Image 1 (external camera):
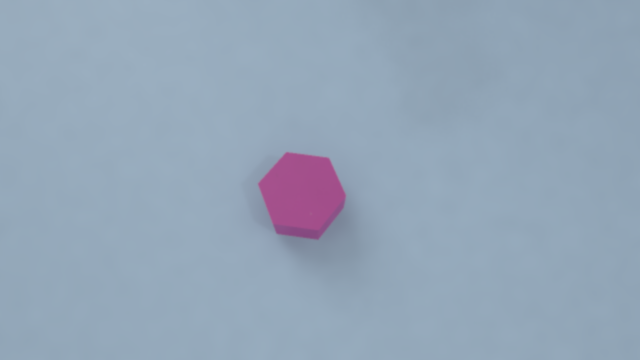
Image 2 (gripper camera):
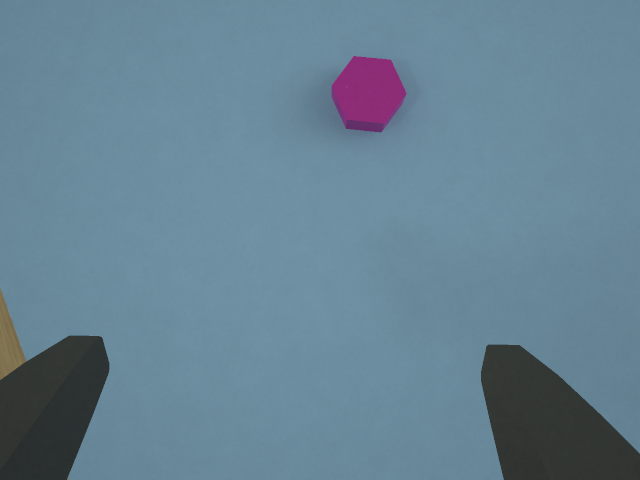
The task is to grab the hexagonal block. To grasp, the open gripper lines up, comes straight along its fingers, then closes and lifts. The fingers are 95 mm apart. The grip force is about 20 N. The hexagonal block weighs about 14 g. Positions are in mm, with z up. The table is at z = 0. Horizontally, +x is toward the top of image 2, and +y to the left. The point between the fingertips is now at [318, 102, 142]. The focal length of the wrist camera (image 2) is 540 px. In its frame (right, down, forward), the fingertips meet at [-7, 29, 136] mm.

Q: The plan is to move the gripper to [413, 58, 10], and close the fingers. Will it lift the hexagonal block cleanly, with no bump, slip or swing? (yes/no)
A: no
